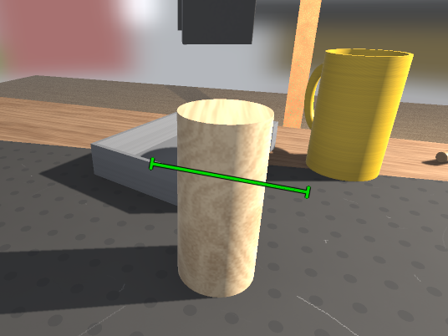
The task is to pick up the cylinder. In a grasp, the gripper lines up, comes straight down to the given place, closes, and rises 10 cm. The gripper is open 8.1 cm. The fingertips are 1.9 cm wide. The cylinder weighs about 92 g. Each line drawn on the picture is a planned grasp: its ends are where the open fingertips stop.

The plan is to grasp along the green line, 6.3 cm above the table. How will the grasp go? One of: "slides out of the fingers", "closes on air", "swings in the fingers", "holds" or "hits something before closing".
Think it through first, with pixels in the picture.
Open fingertips: [151, 163] and [307, 192]
Way in: clear.
The fingers overlap it by 3.3 cm from their tips.
Width at the pads: 4.4 cm
Once gripped, the pads press on it head-on.
Weight: about 92 g
Center of mass: [219, 198], 0.3 cm horizontally from the middle of where it's gripped
The pads can hold that.
Answer: holds
